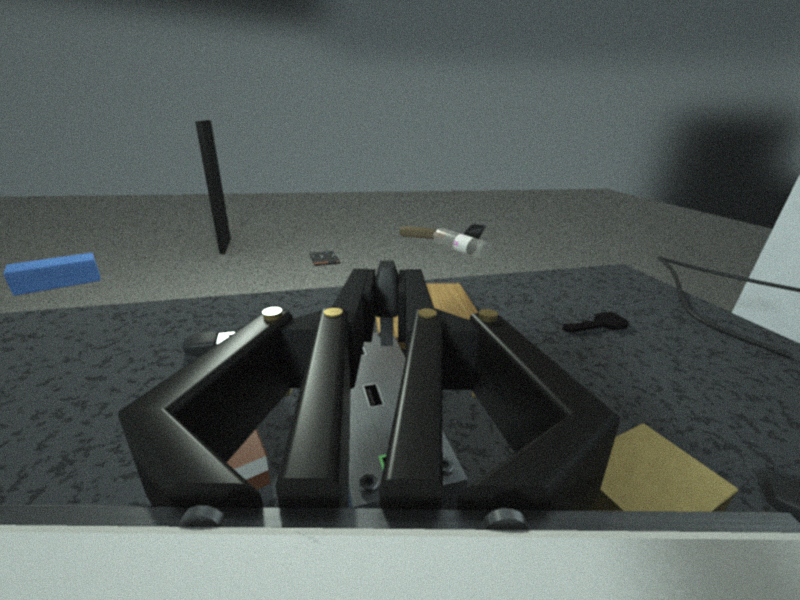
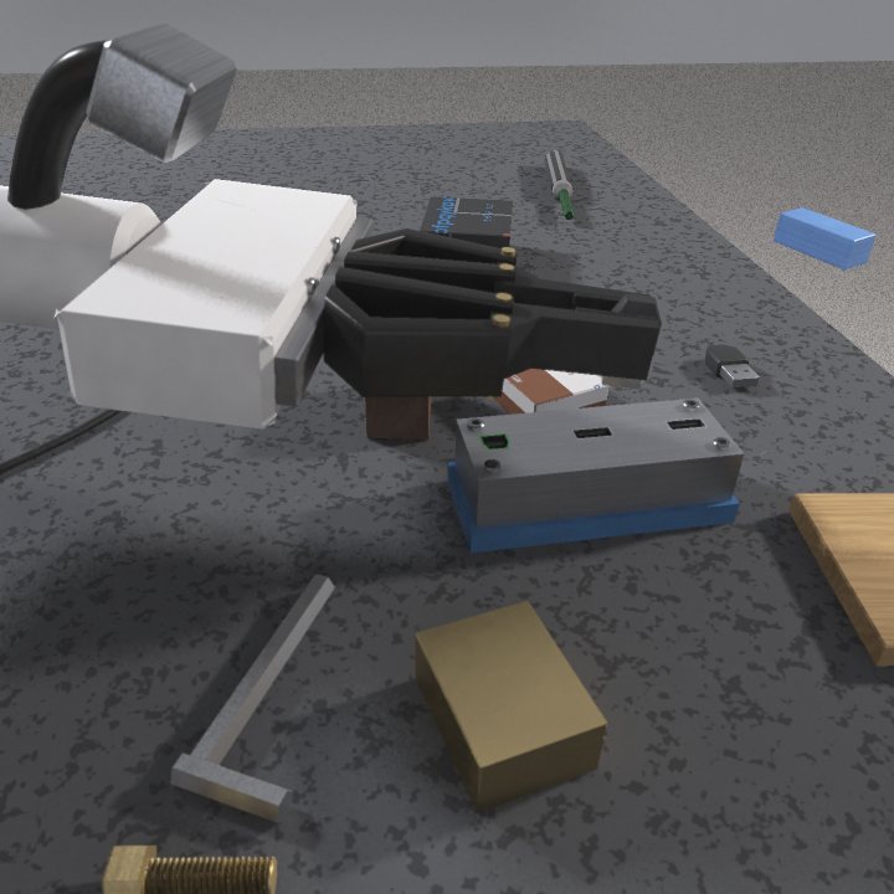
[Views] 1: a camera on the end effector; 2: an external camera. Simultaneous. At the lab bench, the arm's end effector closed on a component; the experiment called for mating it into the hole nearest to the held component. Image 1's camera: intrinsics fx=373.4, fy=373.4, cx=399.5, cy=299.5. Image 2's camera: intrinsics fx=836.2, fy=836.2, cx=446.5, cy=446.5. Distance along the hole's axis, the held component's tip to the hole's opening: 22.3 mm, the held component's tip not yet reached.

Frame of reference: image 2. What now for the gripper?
Tilt the component's top 3.5 degrees to the left and 2.4 degrees nearer to the camera, pivoting on its leading end. Twist it 16.7 degrees anticlockwise, as seen from its top. Shift the component 6.3 mm to the left and 3.9 mm further from the camera. Then slide it straight in.
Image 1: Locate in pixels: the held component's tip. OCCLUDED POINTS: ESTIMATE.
(387, 338)
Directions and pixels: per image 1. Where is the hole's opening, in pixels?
(373, 395)
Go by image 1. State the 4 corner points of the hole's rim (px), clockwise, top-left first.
(363, 385), (375, 384), (383, 404), (370, 407)
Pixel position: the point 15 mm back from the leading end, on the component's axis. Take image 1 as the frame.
(386, 302)
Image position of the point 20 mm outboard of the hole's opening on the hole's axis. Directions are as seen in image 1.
(373, 352)
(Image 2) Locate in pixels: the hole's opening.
(592, 433)
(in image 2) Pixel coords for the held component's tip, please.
(620, 384)
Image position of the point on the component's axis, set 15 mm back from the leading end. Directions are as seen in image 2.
(630, 341)
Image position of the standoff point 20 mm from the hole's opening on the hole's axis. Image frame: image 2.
(600, 381)
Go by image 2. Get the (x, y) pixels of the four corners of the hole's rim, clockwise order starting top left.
(572, 430), (607, 427), (612, 435), (577, 438)
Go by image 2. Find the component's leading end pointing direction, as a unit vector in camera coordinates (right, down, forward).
[-0.09, 0.83, 0.55]
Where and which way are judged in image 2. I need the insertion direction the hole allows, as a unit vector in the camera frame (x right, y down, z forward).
[-0.02, 0.82, 0.58]
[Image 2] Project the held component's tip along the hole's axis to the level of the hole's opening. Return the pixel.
(610, 442)
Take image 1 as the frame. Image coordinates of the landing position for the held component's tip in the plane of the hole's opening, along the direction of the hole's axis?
(385, 385)
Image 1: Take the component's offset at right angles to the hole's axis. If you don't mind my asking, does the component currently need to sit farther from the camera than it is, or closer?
closer
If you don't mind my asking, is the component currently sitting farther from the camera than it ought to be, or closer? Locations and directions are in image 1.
farther
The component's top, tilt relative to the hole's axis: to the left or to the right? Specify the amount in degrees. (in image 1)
left, 1.7 degrees
